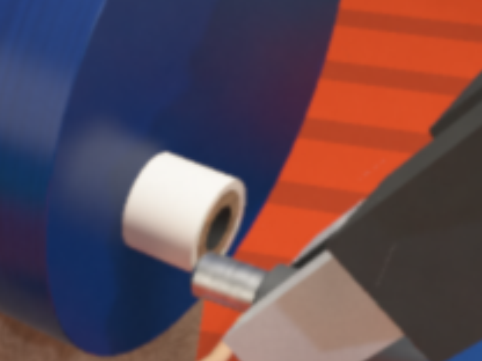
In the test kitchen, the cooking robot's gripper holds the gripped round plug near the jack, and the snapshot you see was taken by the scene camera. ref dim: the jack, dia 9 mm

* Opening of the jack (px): (218, 228)
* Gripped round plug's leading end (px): (197, 271)
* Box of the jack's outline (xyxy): [205, 204, 231, 251]
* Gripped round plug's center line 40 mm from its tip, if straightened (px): (405, 360)
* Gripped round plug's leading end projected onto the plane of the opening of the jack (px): (181, 264)
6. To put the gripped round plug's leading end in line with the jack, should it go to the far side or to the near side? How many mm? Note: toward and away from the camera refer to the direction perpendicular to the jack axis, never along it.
Far side, 9.4 mm
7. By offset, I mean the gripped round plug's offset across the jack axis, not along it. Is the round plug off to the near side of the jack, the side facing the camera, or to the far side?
near
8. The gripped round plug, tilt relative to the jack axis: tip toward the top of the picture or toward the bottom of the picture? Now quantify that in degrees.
Down, 3°
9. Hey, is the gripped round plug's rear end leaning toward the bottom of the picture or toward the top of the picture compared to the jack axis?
Up
